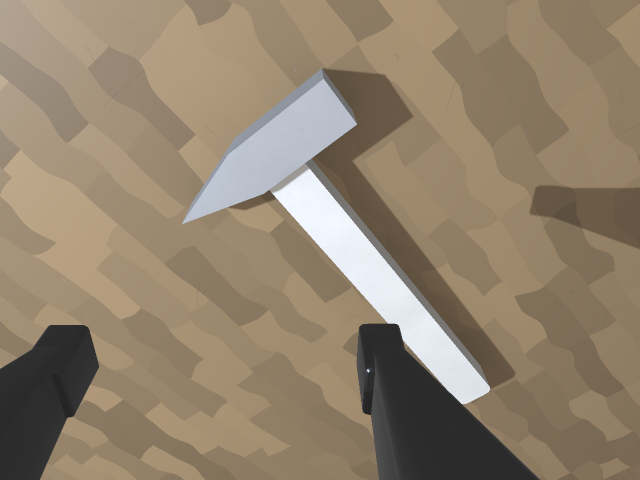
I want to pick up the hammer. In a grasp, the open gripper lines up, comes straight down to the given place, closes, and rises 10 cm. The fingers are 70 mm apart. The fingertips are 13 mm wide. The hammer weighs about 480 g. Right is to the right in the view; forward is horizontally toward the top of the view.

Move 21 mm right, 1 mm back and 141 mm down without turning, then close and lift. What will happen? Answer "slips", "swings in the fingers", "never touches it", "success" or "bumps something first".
bumps something first

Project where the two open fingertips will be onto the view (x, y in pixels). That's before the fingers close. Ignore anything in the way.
(237, 163) and (371, 164)

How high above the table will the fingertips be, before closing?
9 mm

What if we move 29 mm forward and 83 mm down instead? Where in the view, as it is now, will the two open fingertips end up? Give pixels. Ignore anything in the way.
(159, 143) and (340, 144)

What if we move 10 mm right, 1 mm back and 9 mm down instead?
(143, 326) and (389, 325)
